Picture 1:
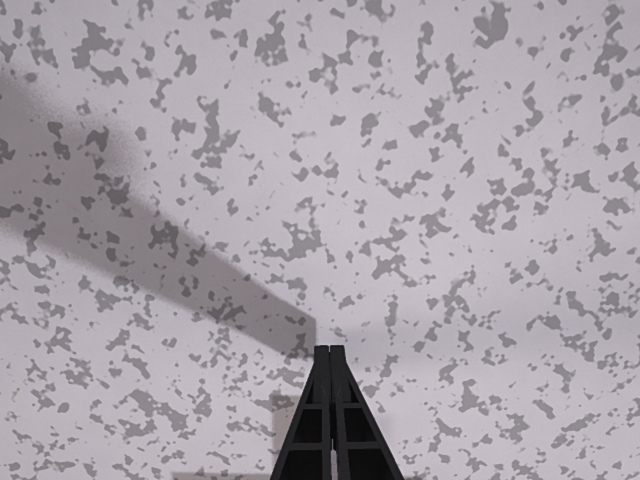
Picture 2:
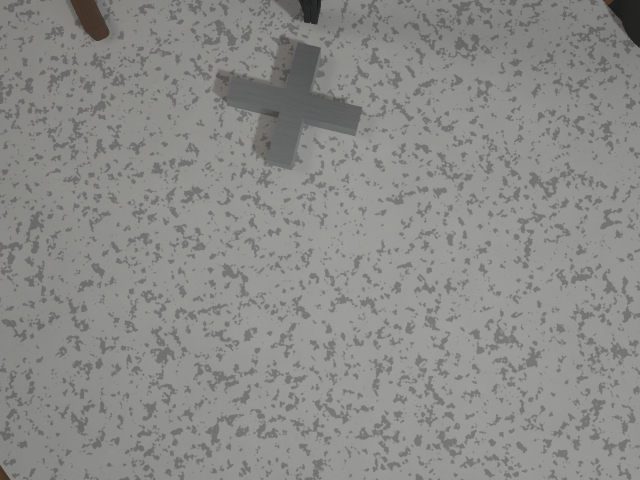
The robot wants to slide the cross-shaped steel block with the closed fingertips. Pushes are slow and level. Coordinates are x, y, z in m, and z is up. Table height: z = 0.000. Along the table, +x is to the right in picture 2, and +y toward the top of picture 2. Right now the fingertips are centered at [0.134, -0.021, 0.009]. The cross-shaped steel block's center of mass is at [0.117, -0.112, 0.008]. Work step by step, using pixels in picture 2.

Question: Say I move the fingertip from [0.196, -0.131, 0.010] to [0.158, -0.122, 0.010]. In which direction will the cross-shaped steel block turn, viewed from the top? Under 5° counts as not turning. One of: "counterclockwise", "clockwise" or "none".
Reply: Center of mass: [294, 106]
Path: [379, 126] to [338, 116]
The line of the push goes through the center of mass.
That leaves almost no lever to turn it.
Answer: none
